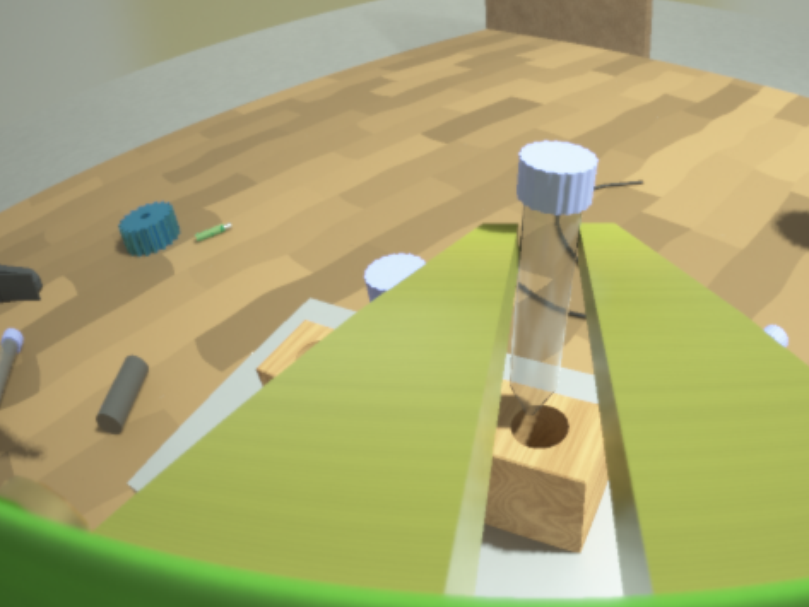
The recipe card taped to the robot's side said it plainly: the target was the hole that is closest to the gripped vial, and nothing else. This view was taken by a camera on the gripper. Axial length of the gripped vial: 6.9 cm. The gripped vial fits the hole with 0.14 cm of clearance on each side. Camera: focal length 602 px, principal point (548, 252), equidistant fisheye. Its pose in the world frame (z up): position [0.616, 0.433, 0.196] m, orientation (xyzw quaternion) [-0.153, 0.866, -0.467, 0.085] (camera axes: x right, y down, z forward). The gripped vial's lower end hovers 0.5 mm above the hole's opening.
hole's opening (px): (539, 426)
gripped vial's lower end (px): (530, 411)
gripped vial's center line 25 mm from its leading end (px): (538, 336)
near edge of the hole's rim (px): (540, 449)
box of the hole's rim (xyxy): [510, 404, 569, 449]
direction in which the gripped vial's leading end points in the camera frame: [-0.09, 0.83, 0.54]
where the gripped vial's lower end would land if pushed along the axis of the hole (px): (530, 412)
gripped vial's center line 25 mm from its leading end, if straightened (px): (527, 336)
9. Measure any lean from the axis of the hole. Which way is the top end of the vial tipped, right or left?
It's tipped right.
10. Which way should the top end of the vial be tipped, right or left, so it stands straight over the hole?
It should be tipped left.
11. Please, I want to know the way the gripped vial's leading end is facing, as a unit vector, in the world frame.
[0.09, 0.04, -1.00]
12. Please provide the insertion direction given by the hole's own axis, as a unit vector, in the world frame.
[0.00, 0.00, -1.00]
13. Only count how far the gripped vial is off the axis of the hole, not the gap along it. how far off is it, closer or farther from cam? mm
farther, 5 mm
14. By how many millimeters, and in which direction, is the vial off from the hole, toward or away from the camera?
5 mm away from the camera
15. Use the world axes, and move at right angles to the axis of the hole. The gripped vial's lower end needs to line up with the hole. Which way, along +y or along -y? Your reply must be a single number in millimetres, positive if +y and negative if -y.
3
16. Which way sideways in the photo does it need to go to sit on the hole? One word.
right
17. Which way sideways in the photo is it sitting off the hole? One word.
left
